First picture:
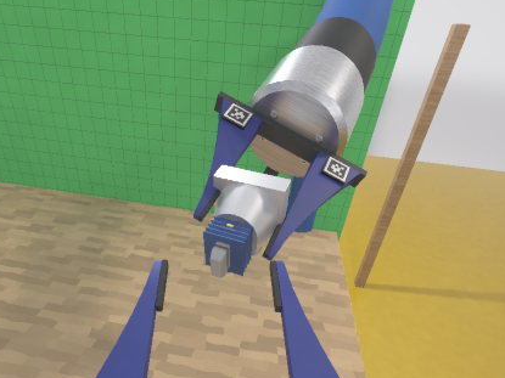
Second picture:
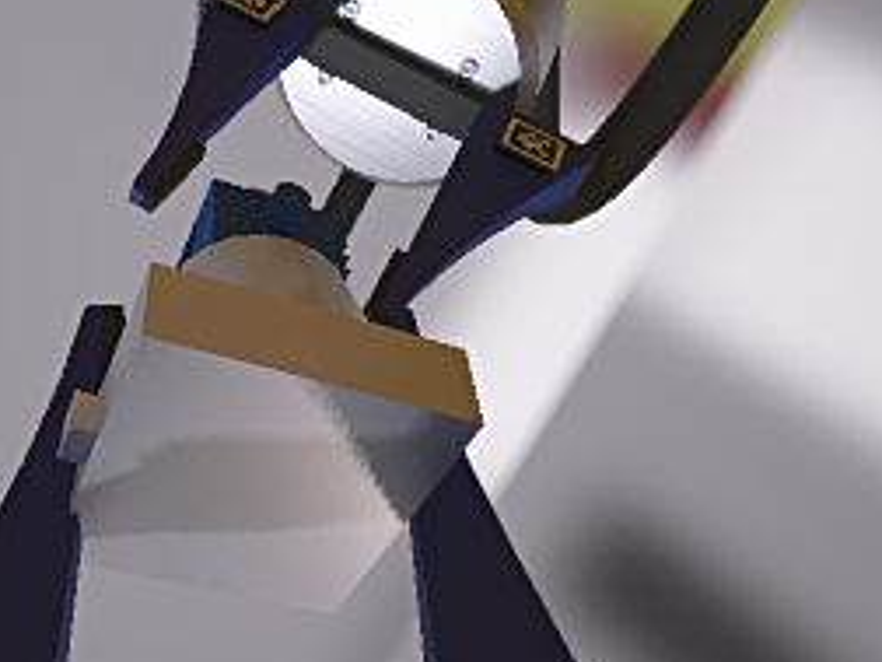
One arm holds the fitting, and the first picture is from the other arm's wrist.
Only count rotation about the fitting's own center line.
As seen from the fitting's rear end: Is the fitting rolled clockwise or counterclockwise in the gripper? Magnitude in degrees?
clockwise, 20.0°

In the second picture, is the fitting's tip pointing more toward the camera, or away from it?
away

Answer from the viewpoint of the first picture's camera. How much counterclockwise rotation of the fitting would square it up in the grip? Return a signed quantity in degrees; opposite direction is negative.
-20.0

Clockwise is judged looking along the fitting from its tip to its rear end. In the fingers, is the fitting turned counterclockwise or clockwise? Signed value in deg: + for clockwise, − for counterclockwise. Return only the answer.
-20.0

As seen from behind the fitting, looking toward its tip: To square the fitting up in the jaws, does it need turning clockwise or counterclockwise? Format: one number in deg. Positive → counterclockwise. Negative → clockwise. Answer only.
20.0
